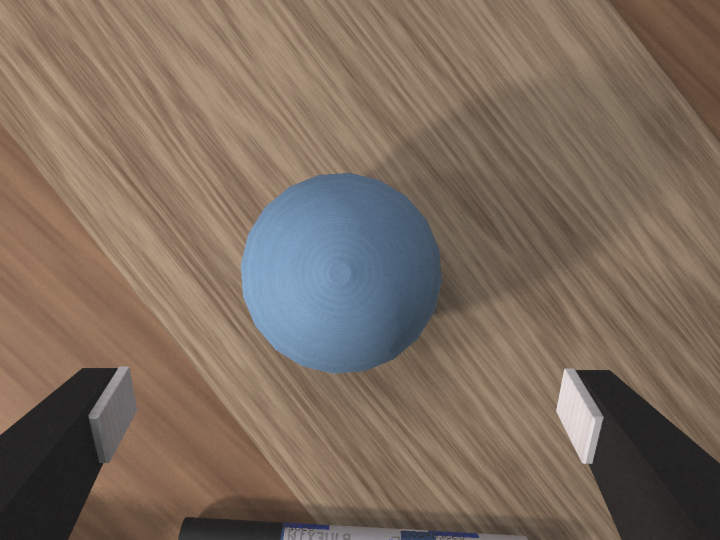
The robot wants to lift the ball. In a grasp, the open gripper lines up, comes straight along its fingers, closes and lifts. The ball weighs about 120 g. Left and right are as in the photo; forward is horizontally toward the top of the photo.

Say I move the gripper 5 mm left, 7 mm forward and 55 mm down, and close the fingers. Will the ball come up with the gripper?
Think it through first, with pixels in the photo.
Open fingertips: [183, 329] and [480, 331]
Their height above the table: 62 mm
Way in: clear.
The fingers overlap it by 4 mm from their tips.
They meet a corner or a slope.
That's too steep for friction to hold.
Answer: No

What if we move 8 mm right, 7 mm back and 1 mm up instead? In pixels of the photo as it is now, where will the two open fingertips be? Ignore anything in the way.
[169, 420] and [595, 421]

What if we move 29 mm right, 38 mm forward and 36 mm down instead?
[285, 228] and [615, 230]

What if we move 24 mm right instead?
[243, 389] and [665, 390]

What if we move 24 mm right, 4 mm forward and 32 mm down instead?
[264, 349] and [602, 351]
